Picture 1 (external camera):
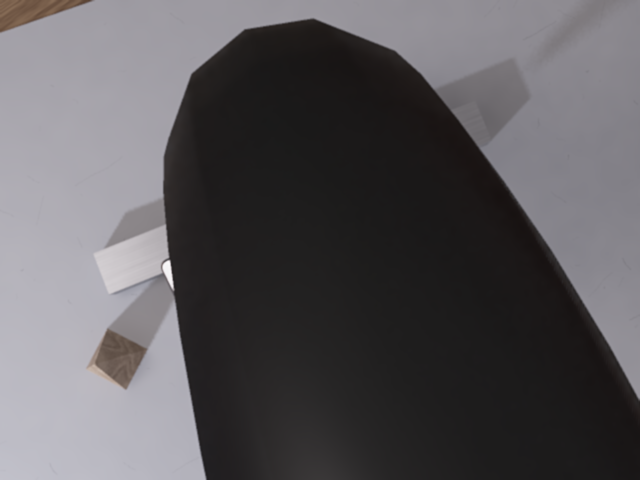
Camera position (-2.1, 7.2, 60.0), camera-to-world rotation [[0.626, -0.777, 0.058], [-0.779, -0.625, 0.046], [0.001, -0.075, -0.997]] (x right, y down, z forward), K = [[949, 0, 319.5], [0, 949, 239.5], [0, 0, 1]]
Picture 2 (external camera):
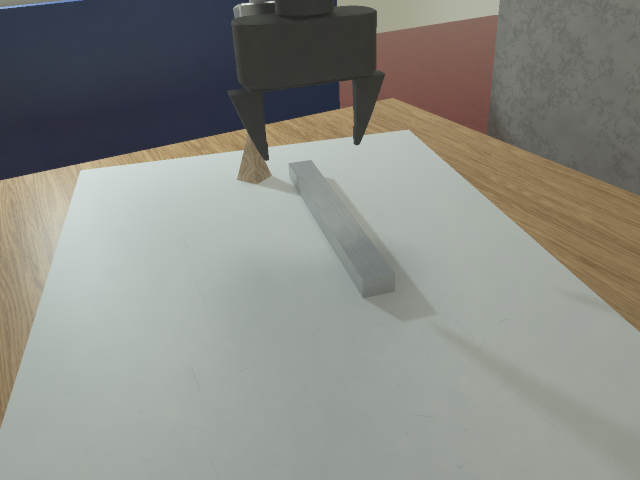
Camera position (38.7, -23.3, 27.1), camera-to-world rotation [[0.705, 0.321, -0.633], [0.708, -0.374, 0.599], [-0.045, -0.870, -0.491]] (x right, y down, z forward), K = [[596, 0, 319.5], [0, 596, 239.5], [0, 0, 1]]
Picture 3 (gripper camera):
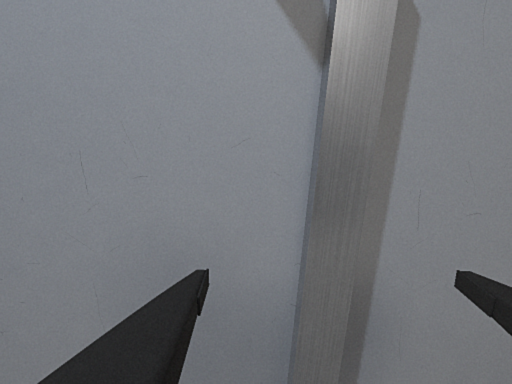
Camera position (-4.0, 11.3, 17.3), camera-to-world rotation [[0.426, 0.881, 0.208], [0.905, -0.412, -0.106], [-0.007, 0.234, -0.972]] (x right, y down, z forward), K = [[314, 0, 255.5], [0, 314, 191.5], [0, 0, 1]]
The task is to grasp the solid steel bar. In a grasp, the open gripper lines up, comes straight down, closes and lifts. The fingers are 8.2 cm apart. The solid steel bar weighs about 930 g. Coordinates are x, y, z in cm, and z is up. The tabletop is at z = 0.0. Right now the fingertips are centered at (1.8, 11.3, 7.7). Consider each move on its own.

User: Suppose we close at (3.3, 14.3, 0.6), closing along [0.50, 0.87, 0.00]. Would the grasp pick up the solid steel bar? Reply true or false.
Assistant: true

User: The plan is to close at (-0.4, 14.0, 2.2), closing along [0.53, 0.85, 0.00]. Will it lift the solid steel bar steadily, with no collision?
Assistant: No

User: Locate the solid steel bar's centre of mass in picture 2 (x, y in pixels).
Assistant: (332, 216)

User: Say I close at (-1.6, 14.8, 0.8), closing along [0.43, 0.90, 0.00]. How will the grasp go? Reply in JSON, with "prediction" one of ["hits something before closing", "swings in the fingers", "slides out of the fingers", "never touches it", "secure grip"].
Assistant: {"prediction": "swings in the fingers"}

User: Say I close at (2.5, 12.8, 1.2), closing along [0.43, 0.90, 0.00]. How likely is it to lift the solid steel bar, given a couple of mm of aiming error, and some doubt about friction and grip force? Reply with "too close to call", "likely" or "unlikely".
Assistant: likely

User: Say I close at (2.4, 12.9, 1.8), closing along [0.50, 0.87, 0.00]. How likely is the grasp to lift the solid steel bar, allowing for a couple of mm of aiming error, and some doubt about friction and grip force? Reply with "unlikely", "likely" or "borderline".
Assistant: borderline

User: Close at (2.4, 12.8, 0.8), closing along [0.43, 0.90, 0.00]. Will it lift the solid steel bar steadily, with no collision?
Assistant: Yes.

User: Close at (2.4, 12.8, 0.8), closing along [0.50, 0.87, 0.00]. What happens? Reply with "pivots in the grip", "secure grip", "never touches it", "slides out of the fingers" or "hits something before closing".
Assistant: secure grip

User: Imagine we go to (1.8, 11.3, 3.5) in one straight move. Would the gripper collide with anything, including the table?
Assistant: No
